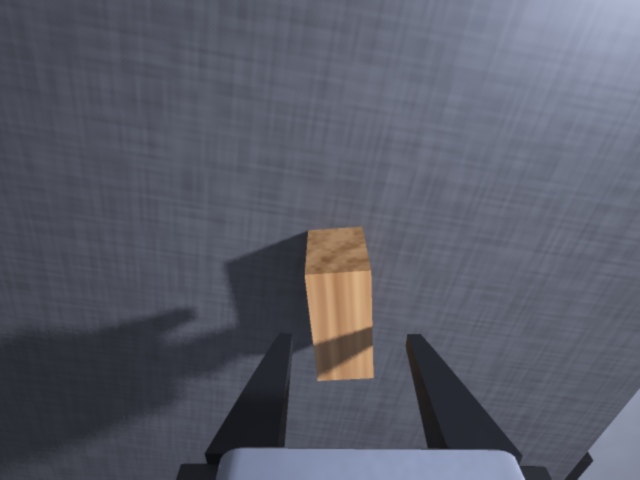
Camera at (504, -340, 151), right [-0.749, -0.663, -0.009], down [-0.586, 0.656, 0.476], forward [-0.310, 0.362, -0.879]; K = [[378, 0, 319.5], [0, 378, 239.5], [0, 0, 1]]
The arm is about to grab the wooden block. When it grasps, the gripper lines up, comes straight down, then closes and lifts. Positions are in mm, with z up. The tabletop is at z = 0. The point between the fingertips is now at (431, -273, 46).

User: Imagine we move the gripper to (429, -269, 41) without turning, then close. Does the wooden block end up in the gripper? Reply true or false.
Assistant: false

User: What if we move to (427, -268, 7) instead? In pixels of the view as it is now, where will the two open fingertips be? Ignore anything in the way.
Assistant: (299, 289) and (389, 290)

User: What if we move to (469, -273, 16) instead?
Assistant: (226, 241) and (329, 241)

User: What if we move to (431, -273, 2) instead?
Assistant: (299, 272) and (388, 273)

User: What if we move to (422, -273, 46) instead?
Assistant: (312, 351) and (423, 352)

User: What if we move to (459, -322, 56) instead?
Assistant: (326, 215) and (478, 215)
